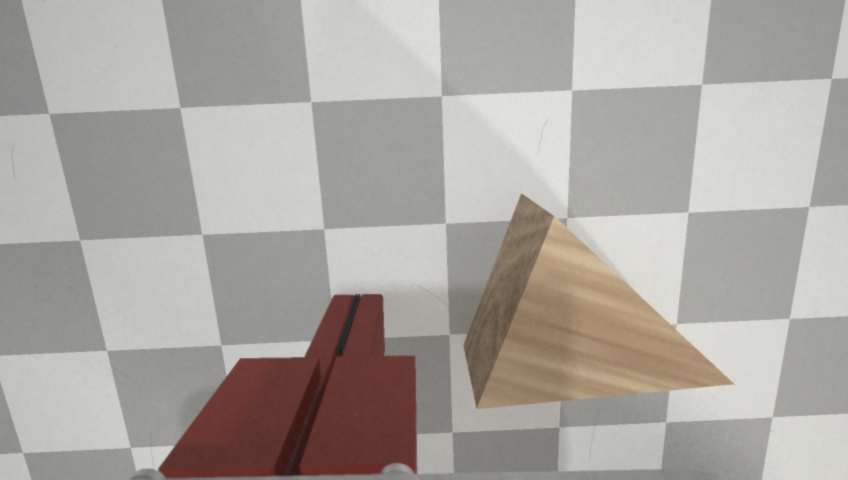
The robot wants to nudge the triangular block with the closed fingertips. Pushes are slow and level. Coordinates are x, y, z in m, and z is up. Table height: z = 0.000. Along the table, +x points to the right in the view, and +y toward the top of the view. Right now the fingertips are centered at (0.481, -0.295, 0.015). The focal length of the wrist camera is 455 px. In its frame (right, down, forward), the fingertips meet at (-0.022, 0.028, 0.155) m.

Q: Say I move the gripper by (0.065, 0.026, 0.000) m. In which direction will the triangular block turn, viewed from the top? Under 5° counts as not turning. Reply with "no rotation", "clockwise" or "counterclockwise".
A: clockwise

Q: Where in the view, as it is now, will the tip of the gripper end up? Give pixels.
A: (556, 248)

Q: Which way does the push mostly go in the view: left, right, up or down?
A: right

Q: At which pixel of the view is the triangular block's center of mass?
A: (567, 312)

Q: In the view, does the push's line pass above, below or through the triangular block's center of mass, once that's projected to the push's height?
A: Above it

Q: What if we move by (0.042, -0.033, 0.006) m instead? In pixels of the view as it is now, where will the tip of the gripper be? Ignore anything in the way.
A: (481, 418)
